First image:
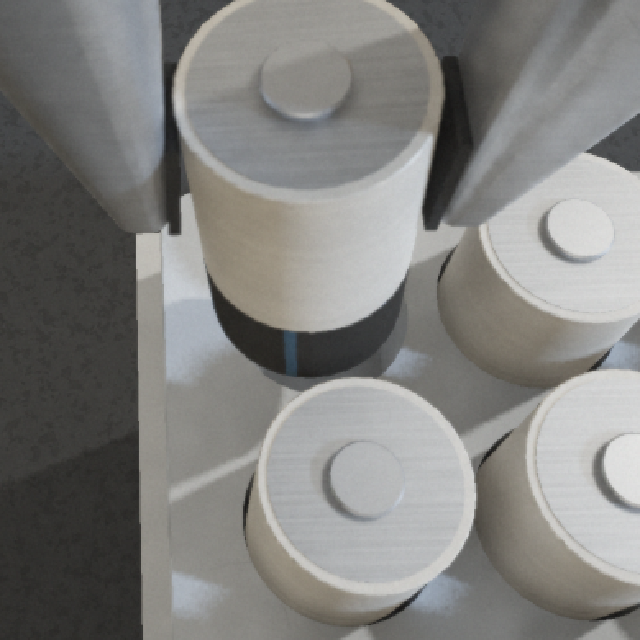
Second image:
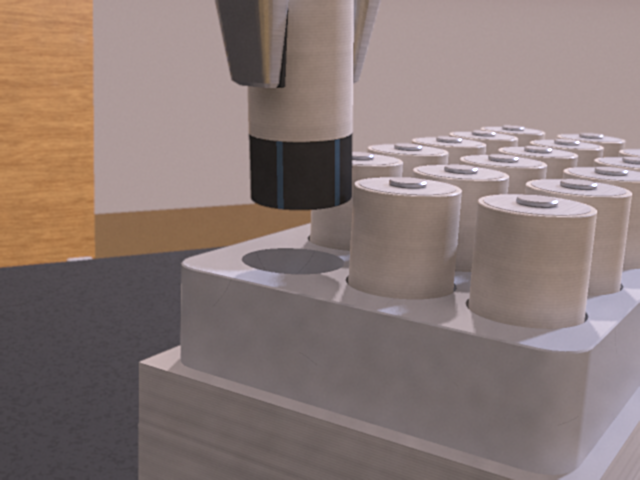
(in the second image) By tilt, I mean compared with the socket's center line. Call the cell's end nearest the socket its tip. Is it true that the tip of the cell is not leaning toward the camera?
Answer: Yes

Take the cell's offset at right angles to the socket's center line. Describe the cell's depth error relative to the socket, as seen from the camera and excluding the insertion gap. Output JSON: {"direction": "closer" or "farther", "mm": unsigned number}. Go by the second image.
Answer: {"direction": "closer", "mm": 5.6}

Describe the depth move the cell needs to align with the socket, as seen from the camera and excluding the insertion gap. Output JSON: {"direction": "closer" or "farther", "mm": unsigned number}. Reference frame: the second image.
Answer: {"direction": "farther", "mm": 5.6}

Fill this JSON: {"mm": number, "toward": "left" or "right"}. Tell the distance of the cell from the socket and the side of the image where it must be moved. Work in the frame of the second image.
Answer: {"mm": 1.4, "toward": "left"}

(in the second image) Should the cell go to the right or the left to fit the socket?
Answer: It should go to the left.

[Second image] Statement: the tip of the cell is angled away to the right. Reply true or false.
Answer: true

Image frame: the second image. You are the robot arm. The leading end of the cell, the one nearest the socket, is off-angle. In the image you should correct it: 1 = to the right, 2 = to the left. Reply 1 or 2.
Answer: 2

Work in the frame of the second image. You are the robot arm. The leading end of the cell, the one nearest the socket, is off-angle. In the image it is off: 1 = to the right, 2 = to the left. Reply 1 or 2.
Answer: 1
